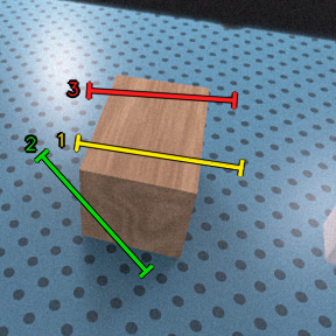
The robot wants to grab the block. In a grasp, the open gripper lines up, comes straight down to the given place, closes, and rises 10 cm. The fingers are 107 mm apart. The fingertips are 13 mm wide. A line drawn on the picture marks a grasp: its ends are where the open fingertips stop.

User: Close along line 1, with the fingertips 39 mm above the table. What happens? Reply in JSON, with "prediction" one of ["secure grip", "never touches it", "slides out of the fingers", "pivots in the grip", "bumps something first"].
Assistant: {"prediction": "secure grip"}
